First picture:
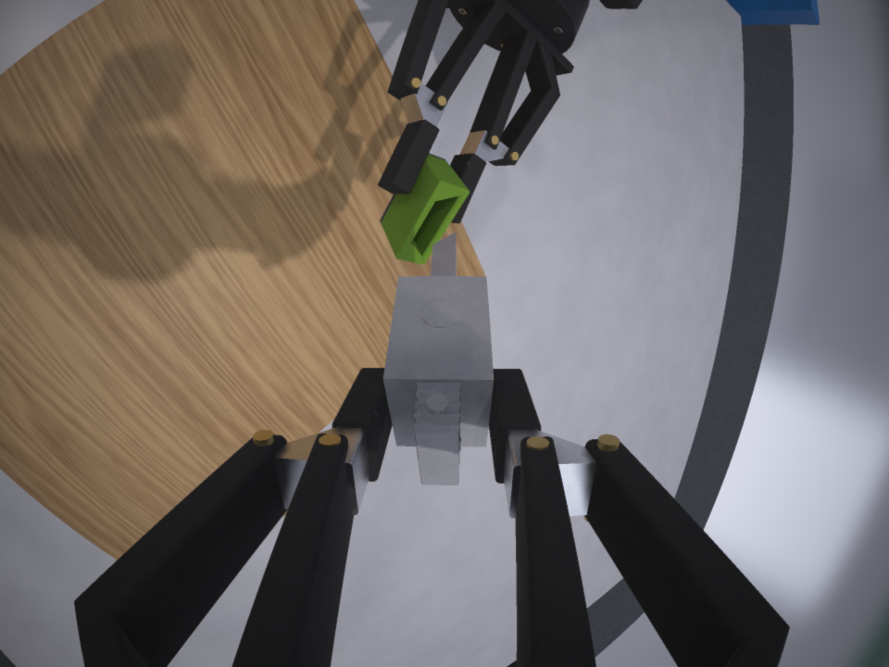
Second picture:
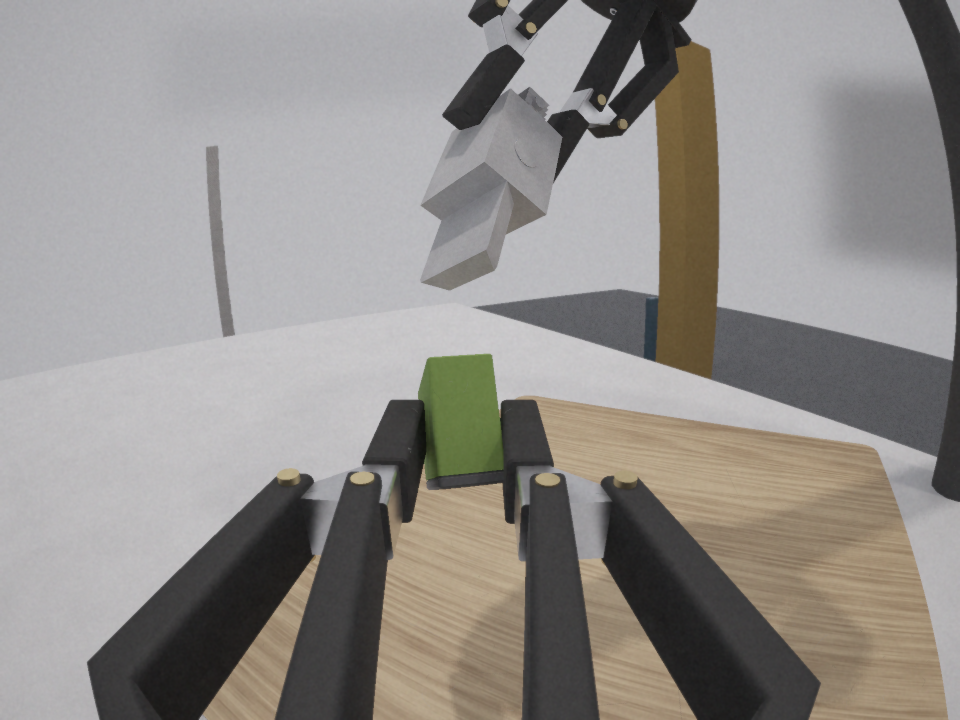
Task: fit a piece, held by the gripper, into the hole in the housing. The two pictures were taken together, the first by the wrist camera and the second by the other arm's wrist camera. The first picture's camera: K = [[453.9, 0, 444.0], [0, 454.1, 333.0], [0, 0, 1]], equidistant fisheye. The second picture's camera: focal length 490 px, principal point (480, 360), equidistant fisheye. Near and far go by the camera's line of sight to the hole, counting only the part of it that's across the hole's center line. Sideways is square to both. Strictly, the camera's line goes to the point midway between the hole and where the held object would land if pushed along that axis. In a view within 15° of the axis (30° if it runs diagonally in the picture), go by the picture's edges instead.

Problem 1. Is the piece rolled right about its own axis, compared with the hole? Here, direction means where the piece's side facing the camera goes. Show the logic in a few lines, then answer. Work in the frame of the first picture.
Across its tip, its midline runs from (434, 266) to (455, 266)
Matched to the hole, that would run from (435, 262) to (454, 271)
So it's rolled about 31° left
=> no

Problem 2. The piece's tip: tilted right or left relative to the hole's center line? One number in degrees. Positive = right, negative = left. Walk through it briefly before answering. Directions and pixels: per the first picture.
Tip at (445, 266)
50 mm back along its center line: (441, 365)
If it were straight, that would be at (498, 366)
The difference has a component of 48.2 px left
At about 3.18 px/mm, that's 48.2 / 3.18 = 15.2 mm
Its back end leans asin(15.2 / 50) = 18° that way, so its tip points right
=> +18

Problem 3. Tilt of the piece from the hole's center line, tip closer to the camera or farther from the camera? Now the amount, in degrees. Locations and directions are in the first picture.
farther, 13 degrees

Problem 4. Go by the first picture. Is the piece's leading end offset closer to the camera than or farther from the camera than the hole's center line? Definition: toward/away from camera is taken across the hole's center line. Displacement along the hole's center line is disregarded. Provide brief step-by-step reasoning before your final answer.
The first picture: tip at (445, 266), hole at (432, 225)
The second picture: tip at (460, 274), hole at (449, 375)
Let g be the gap along the axis, d the offset away from the first picture's camera, and s the offset to the right in the first picture
s ≈ -3.6 mm
In the first picture it looks 16.3 mm out along the axis: 0.65 g + 0.76 d + 0.01 s = 16.3
In the second picture it looks 30.1 mm out along the axis: 0.97 g - 0.11 d + 0.19 s = 30.1
Solving: g = 31.2 mm, d = -5.1 mm
=> closer
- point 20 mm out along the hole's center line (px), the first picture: (447, 253)
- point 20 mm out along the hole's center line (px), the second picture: (443, 309)
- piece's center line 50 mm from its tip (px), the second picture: (495, 164)
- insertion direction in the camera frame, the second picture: [0.11, 0.96, -0.25]
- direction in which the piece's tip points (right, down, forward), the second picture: [-0.23, 0.89, -0.40]
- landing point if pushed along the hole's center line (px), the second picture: (471, 373)
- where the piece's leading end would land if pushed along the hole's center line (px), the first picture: (420, 221)

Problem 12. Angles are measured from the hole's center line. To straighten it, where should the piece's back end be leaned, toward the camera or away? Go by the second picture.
It should be leaned toward the camera.

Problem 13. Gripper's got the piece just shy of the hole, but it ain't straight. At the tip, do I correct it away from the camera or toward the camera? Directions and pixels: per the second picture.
Away
